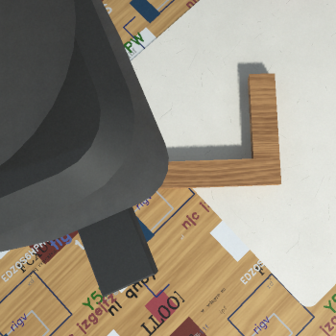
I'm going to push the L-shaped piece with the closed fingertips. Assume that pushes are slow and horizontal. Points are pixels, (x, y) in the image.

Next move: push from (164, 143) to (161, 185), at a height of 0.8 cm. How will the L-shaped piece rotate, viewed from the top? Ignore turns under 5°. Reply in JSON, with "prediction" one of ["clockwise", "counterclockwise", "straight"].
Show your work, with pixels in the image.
In the image, it goes mostly down.
The center of mass is at (230, 151).
The push's line passes left of the center of mass.
Pushing down, left of the center of mass, turns it counterclockwise.
Answer: {"prediction": "counterclockwise"}
